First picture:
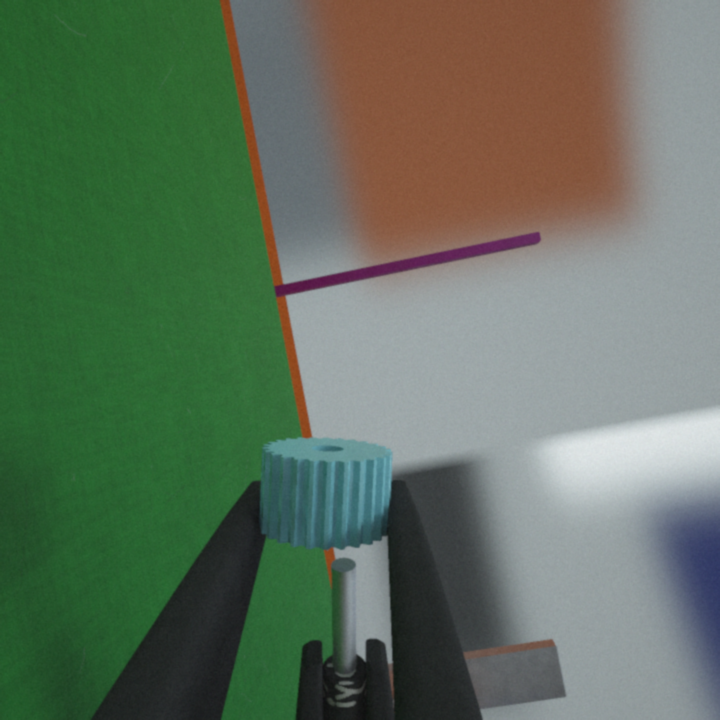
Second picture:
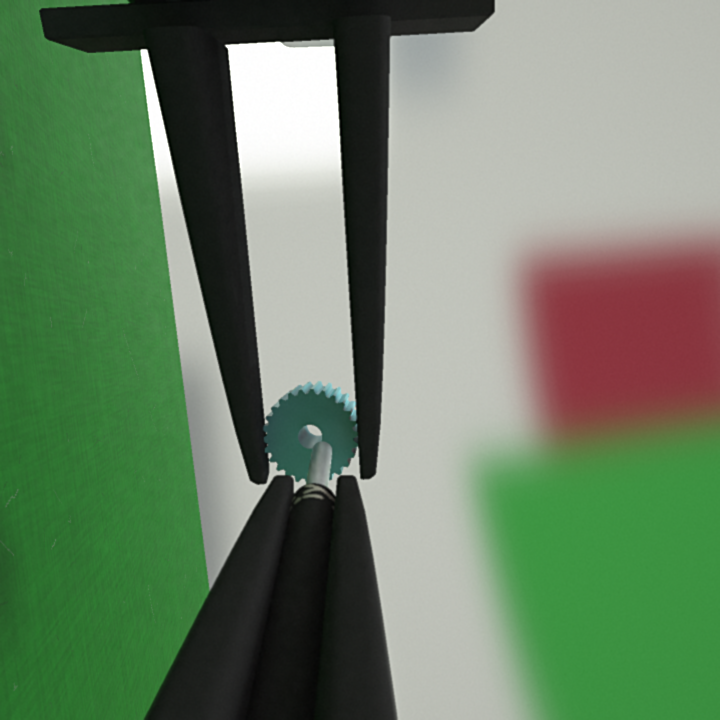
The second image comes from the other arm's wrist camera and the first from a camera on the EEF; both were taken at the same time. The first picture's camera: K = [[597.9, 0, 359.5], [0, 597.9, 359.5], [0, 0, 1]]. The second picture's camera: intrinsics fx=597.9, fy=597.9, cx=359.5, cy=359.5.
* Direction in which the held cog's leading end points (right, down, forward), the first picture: [-0.05, 1.00, 0.04]
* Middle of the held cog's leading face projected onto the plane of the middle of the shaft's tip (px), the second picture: x=307, y=451
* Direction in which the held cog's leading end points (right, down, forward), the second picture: [-0.06, 0.09, -0.99]
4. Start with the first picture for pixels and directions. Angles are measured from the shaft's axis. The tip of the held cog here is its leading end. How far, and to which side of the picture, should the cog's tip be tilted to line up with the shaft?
3° to the right
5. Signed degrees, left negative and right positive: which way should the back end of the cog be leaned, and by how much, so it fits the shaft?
-3°
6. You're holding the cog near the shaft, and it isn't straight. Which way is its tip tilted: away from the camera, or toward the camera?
toward
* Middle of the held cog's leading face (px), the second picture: x=310, y=436
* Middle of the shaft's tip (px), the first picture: x=343, y=564
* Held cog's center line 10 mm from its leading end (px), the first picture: x=326, y=481
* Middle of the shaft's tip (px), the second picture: x=322, y=450
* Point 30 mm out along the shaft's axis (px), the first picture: x=342, y=436
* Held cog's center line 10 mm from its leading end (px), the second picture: x=314, y=429
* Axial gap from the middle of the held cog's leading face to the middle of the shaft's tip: 9 mm
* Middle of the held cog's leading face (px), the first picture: x=324, y=527
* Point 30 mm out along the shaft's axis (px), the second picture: x=328, y=408
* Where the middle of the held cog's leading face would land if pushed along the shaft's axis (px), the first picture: x=324, y=564
